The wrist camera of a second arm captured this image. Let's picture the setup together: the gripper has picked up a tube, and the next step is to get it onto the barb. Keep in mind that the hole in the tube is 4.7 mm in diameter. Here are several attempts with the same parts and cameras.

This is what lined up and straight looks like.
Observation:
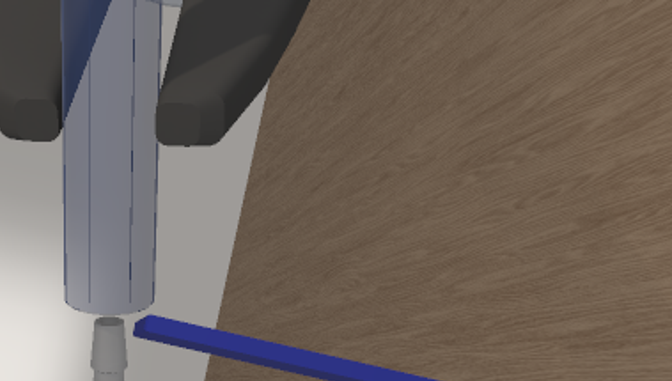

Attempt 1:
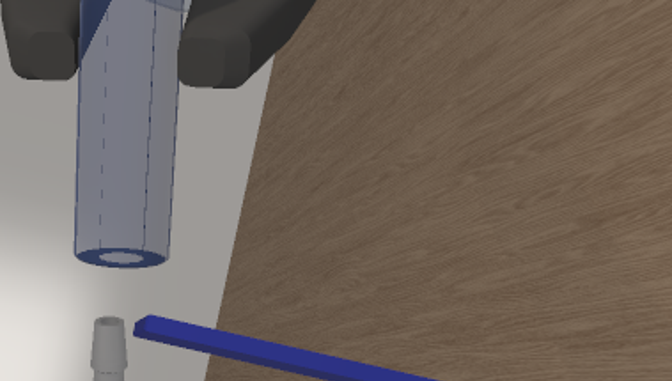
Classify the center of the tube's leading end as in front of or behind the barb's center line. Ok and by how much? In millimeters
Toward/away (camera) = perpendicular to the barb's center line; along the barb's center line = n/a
4.6 mm in front
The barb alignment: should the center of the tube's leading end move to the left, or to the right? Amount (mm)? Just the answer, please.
1.3 mm left
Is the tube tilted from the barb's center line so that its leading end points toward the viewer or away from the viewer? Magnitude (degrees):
4° toward
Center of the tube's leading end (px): [121, 257]

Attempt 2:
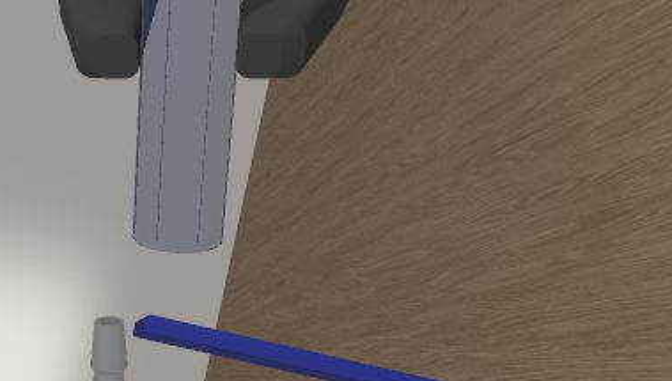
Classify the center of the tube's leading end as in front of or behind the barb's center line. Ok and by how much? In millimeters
3.2 mm behind
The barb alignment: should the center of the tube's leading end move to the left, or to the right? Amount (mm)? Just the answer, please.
7.5 mm left
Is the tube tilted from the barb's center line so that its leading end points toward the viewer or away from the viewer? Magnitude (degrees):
0°
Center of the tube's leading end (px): [177, 241]

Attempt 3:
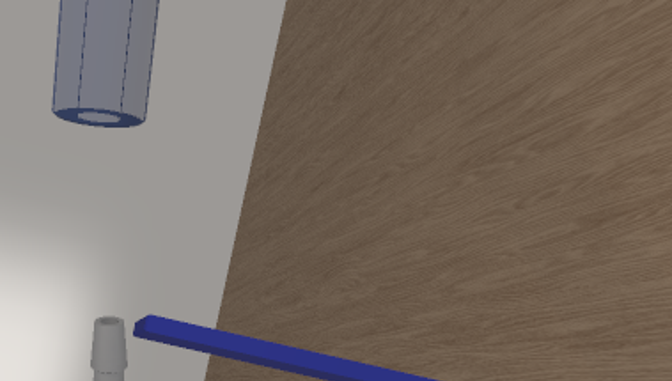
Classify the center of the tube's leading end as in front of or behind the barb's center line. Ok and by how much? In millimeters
2.8 mm behind
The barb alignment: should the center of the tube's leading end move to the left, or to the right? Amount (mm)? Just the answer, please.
1.3 mm right
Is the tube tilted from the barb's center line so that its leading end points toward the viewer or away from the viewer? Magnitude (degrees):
1° away
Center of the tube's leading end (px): [98, 117]

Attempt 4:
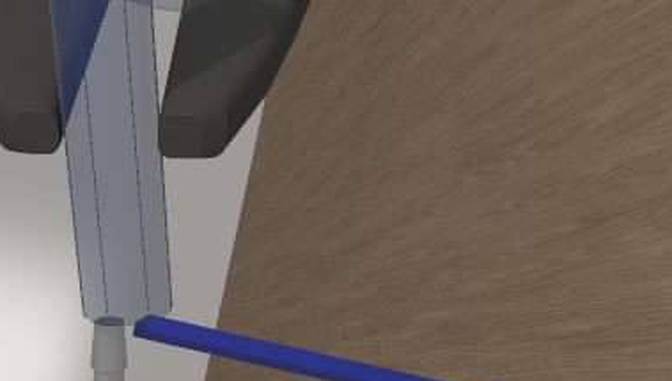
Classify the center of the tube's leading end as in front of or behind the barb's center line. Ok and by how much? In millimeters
0.6 mm in front
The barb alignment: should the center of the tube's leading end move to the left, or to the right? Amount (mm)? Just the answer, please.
2.1 mm left
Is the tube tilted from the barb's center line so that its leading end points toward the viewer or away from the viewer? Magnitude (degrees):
1° away
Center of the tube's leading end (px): [127, 310]

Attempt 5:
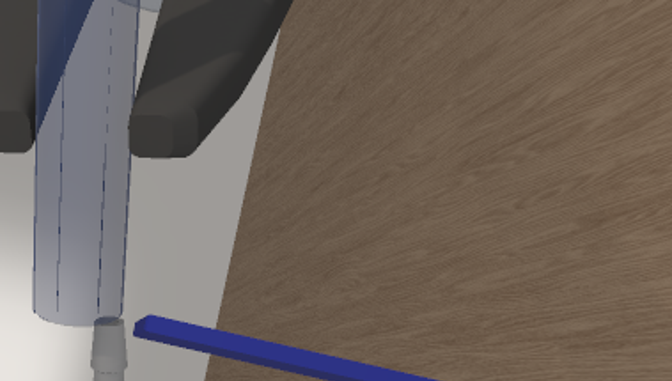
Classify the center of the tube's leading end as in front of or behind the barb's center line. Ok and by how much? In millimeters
0.8 mm in front
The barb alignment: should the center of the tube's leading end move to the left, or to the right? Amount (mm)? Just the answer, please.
3.6 mm right
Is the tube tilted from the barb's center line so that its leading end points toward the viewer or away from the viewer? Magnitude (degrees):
1° away
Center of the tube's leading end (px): [77, 311]

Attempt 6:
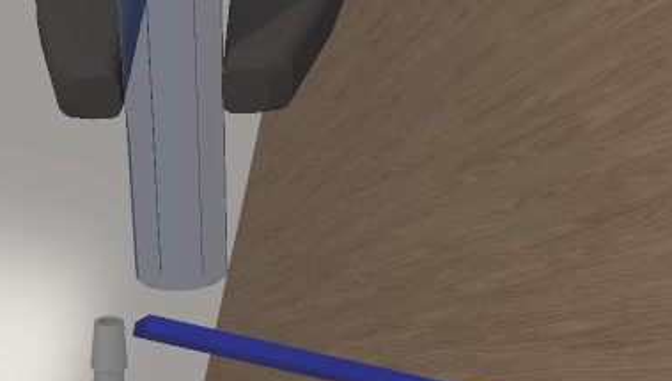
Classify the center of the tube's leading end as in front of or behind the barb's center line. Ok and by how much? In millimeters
0.5 mm in front
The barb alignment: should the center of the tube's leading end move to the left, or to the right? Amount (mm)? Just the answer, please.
8.0 mm left
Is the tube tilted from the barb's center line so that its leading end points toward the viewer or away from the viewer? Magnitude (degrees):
4° away
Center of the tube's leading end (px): [181, 274]
